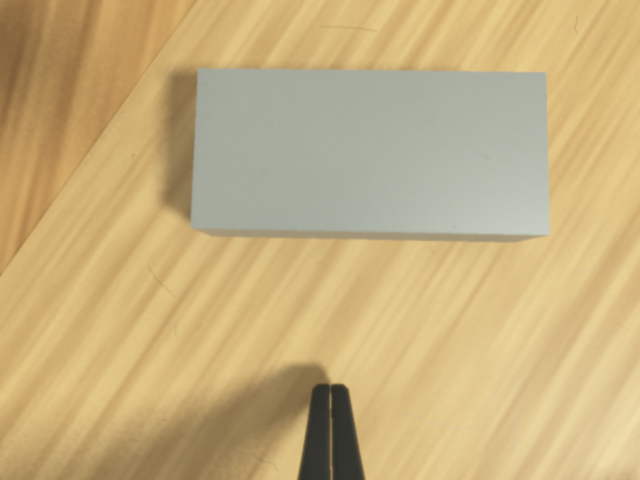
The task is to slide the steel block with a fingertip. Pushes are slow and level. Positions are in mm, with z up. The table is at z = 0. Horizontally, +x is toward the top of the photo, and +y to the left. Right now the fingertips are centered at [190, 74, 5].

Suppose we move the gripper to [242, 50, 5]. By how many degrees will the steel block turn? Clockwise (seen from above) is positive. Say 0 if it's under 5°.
-28
